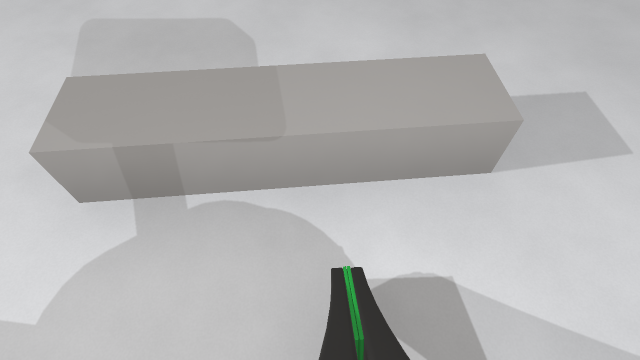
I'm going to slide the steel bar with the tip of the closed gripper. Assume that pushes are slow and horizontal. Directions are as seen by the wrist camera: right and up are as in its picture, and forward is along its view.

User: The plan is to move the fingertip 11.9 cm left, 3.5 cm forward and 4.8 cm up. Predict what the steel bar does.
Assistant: It slides, and turns clockwise by about 10° (seen from above).
